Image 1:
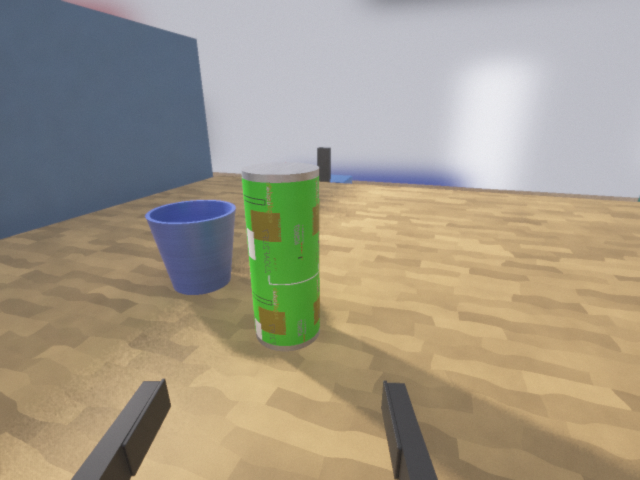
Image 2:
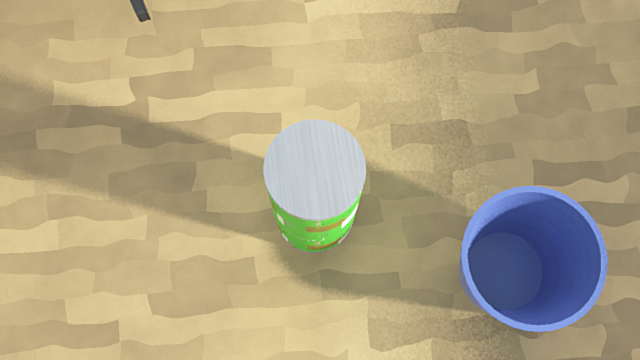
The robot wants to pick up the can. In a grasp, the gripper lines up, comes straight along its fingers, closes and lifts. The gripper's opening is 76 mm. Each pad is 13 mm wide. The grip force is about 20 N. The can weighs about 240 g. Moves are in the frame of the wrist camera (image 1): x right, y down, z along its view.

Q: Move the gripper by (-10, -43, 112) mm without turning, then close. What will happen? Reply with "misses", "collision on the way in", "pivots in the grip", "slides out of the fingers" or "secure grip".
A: slides out of the fingers

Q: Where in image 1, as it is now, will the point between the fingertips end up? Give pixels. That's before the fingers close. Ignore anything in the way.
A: (281, 256)

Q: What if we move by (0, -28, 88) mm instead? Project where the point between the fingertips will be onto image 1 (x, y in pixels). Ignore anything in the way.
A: (294, 283)

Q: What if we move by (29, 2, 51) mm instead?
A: (344, 351)

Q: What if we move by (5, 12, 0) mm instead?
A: (288, 427)

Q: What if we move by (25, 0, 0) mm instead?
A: (346, 393)

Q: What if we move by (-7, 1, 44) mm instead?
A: (272, 353)

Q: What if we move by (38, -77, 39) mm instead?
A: (365, 192)

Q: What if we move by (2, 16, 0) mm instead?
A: (281, 436)

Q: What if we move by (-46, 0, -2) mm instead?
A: (142, 396)
